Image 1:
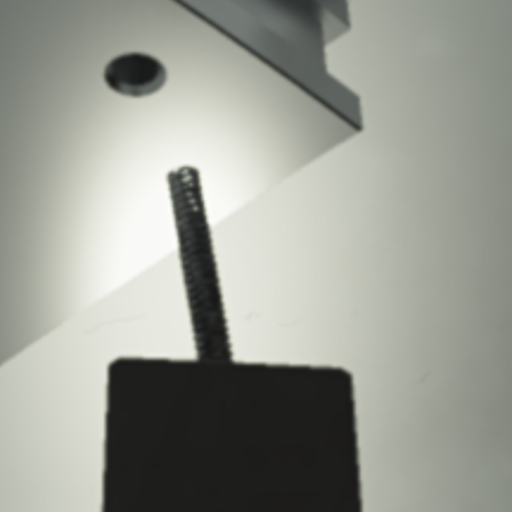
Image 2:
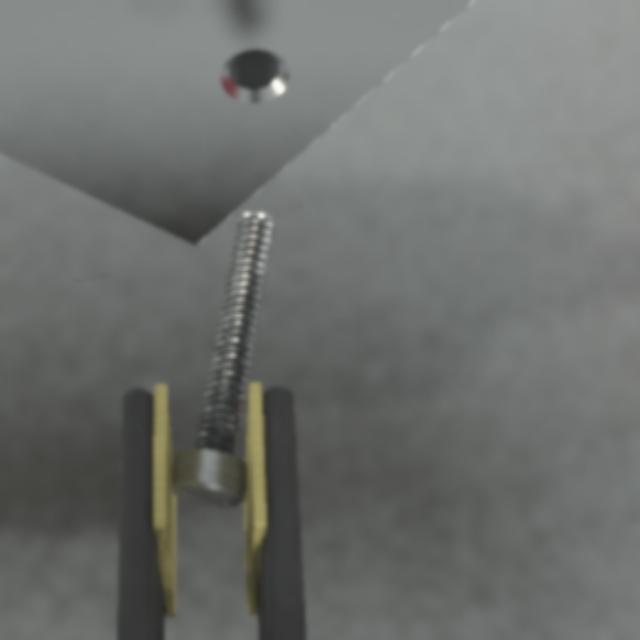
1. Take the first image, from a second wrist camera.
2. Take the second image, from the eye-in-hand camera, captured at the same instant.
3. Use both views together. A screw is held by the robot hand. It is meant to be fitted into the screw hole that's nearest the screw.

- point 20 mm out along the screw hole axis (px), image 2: (260, 229)
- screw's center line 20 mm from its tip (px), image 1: (213, 349)
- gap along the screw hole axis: 1.4 cm
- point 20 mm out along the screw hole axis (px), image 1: (128, 212)
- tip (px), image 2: (257, 220)
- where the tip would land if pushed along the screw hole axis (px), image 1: (183, 78)

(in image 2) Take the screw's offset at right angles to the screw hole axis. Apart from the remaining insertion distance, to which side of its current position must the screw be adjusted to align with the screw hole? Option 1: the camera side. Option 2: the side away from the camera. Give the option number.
1

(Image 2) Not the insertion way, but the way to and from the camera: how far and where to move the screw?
5 mm closer to the camera
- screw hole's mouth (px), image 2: (254, 76)

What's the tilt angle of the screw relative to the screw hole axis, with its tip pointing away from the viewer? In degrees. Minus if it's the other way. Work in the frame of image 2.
-10

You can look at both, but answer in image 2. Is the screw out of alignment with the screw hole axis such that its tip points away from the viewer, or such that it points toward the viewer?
toward
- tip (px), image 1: (182, 172)
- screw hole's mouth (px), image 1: (135, 75)
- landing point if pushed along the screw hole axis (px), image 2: (253, 116)
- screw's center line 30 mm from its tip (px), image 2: (206, 494)

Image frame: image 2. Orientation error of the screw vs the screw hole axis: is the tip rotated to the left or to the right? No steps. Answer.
right

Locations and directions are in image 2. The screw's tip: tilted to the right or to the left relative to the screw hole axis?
right
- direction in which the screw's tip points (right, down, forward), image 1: [-0.17, -0.96, 0.20]

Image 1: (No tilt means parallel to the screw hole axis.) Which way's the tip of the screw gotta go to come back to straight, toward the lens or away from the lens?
Away
